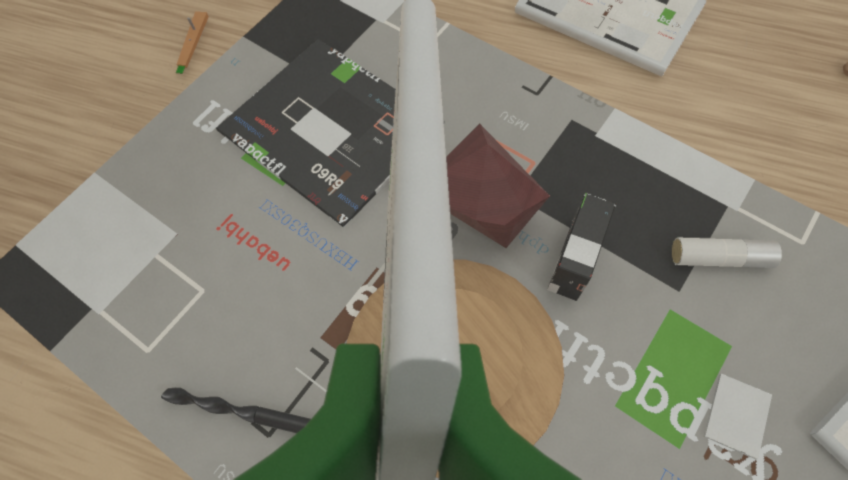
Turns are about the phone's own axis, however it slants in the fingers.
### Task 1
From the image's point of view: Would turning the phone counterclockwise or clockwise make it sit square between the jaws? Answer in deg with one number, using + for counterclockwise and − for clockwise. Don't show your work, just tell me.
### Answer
4
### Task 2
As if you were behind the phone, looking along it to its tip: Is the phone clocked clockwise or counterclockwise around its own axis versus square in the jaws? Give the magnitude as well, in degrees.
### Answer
Clockwise, 4°
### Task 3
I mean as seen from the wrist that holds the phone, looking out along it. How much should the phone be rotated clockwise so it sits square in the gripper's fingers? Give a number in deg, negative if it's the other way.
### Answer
-4
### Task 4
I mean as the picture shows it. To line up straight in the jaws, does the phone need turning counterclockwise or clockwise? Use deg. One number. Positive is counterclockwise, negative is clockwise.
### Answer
4
